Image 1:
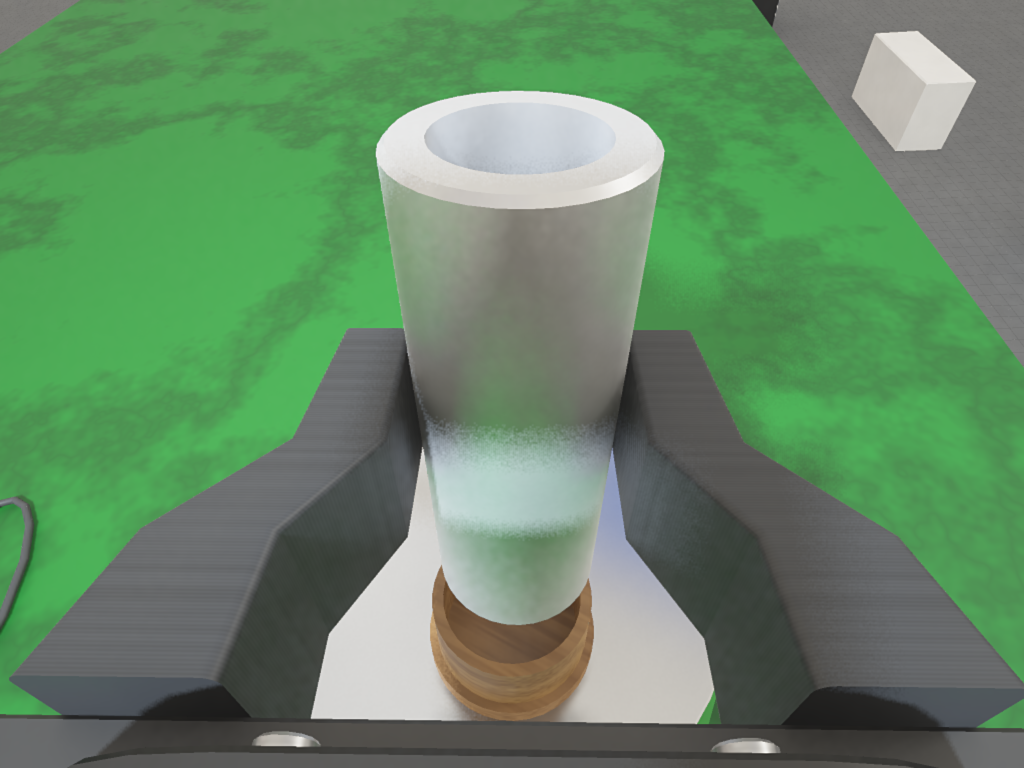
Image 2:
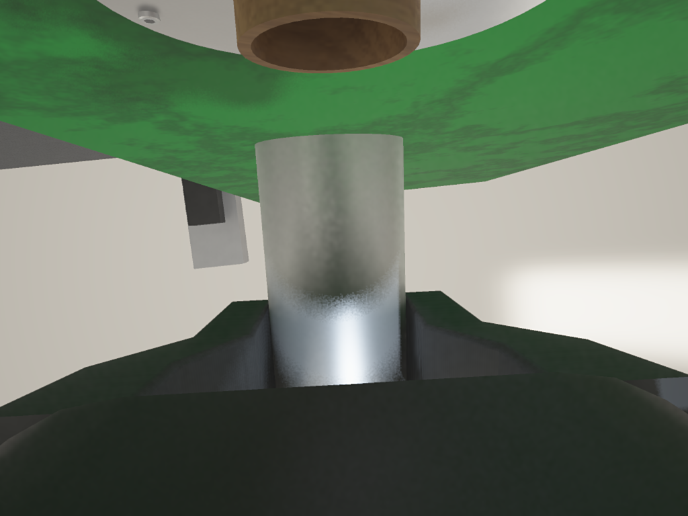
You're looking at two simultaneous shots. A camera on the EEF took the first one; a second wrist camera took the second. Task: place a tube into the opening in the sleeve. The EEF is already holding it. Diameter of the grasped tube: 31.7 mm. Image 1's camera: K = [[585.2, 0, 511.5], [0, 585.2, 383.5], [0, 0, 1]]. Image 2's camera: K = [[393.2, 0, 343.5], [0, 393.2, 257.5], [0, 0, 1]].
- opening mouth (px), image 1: (511, 593)
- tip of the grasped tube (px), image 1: (516, 551)
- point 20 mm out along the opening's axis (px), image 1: (512, 547)
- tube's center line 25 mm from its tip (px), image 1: (517, 478)
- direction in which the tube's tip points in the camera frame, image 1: [0.00, 0.73, 0.68]
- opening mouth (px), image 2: (329, 49)
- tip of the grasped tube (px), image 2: (329, 142)
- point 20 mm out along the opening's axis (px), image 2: (334, 148)
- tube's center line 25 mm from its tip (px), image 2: (335, 255)
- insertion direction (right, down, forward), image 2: [-0.04, -0.98, -0.19]
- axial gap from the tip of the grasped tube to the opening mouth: 0.0189 m
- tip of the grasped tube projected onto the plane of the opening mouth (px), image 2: (324, 48)
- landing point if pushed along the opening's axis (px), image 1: (516, 594)

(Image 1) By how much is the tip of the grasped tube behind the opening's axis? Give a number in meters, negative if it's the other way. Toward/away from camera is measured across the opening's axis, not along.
-0.0003

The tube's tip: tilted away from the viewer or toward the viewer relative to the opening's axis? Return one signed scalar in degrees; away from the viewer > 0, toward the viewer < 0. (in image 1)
0

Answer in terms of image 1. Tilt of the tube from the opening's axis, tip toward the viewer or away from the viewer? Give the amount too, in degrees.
0 degrees

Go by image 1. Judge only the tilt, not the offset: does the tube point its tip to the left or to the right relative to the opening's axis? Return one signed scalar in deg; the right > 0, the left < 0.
0

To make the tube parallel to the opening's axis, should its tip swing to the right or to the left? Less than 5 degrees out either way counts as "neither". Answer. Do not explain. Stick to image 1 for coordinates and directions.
neither
